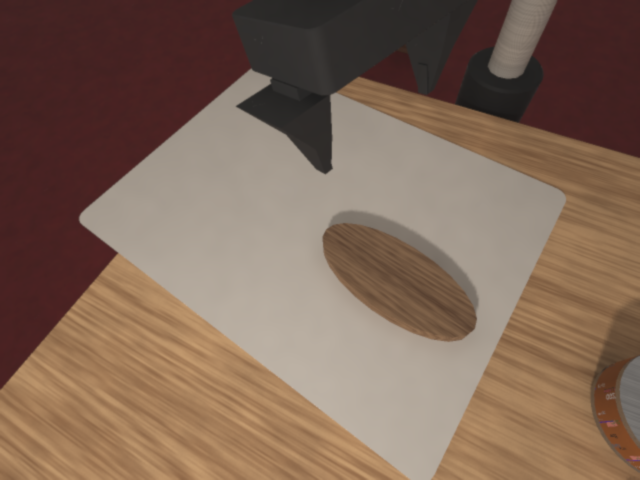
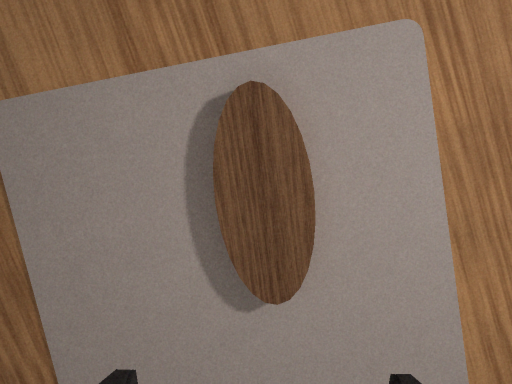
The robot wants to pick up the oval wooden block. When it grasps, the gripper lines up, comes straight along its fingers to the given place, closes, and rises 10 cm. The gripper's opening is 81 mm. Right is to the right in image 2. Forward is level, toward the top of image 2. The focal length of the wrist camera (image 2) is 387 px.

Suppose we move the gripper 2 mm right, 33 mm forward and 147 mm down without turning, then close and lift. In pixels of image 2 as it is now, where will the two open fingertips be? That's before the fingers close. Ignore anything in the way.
(208, 204) and (326, 204)

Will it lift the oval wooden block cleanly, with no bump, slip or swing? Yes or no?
No

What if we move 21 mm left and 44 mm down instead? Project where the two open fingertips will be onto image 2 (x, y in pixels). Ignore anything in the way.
(121, 316) and (306, 318)

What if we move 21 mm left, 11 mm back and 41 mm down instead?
(119, 342) and (307, 345)

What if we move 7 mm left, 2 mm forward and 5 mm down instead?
(122, 361) and (363, 365)

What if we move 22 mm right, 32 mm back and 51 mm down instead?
(222, 374) and (398, 377)

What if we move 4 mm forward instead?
(136, 364) and (389, 368)

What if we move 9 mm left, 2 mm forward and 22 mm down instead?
(133, 336) and (346, 339)
